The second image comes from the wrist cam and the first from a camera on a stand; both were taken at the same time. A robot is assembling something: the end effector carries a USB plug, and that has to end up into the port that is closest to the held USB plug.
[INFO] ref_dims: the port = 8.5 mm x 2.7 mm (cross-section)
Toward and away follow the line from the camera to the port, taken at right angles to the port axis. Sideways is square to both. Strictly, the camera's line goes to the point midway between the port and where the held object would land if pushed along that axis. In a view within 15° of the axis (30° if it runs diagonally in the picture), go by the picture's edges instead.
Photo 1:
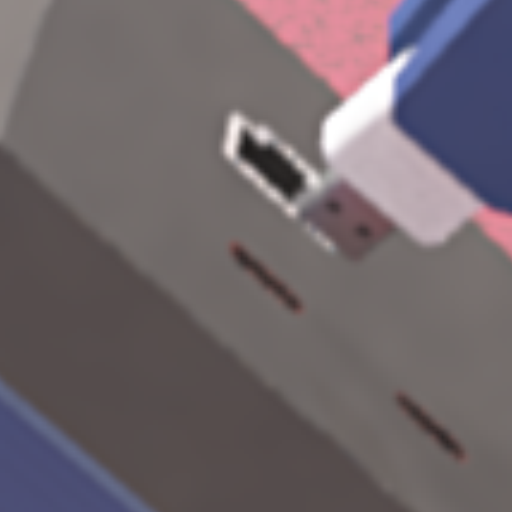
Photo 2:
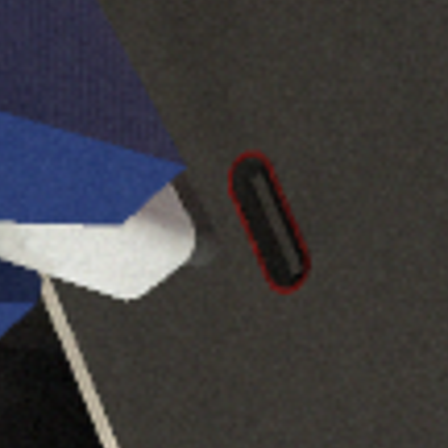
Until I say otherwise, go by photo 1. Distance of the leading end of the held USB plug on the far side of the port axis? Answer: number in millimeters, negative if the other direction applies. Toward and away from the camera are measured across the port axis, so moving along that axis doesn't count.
1.3
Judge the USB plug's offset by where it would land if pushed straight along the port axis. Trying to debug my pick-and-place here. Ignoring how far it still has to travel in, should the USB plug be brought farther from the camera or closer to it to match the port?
Closer
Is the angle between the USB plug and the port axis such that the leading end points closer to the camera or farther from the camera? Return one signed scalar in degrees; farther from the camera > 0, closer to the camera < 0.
7.1
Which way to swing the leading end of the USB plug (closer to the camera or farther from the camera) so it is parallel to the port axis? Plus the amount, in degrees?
Closer, 7.1°
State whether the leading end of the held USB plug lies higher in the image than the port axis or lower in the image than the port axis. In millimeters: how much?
Lower, 0.5 mm
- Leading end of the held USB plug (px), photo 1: (324,232)
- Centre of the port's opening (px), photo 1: (266,278)
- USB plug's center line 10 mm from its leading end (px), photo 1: (402,166)
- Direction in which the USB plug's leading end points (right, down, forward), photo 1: [-0.68, 0.50, 0.54]
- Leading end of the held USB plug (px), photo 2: (180,204)
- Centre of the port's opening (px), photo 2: (268,222)
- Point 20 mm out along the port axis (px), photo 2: (45,172)
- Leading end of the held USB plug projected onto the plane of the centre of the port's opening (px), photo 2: (249,219)
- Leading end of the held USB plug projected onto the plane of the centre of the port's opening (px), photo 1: (274,279)
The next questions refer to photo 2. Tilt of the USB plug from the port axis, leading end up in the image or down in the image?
Down
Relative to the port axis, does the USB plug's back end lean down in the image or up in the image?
Up
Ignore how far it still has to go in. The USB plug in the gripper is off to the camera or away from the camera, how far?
Away from the camera, 1.5 mm.
